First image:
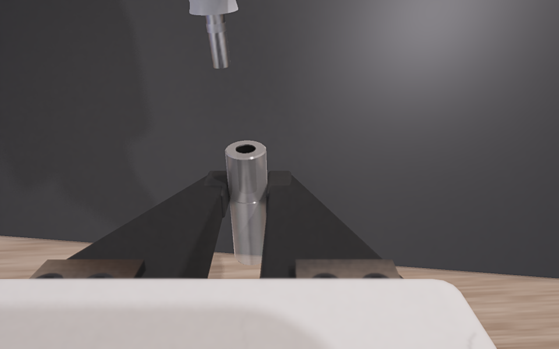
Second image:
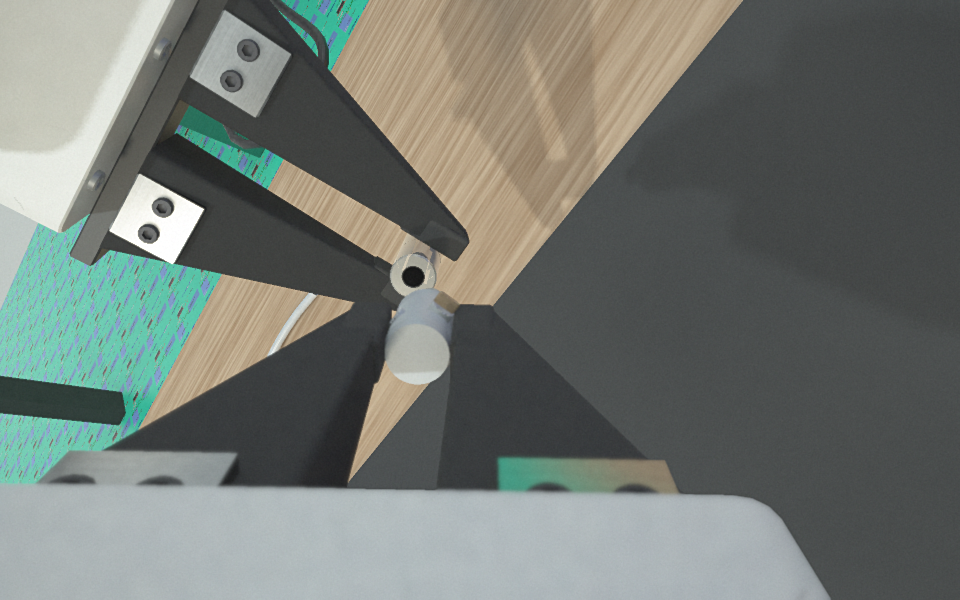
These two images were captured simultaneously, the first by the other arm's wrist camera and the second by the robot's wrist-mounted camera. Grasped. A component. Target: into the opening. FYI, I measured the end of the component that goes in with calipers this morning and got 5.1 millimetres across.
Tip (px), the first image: (221, 65)
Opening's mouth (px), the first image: (245, 148)
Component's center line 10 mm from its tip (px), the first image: (216, 28)
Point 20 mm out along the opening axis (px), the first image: (241, 82)
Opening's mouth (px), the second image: (413, 276)
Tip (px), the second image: (431, 298)
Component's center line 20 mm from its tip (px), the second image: (424, 326)
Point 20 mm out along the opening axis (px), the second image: (404, 302)
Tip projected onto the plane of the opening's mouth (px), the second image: (438, 268)
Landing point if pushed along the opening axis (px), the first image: (228, 142)
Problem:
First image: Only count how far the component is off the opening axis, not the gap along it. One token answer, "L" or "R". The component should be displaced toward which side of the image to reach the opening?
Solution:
R
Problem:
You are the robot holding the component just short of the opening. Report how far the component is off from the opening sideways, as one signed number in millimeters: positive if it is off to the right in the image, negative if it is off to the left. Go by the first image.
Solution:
-5.1 mm
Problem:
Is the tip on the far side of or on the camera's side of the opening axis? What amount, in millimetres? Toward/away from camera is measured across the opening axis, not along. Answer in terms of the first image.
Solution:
4.8 mm to the far side
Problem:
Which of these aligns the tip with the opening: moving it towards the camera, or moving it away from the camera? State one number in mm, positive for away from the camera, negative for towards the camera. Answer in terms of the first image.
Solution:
-4.8
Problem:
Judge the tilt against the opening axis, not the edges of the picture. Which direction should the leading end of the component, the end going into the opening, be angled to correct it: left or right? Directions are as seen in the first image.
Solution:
left
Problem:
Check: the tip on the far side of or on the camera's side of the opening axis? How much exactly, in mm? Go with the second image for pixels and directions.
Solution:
4.2 mm to the camera's side
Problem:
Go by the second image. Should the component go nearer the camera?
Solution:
No
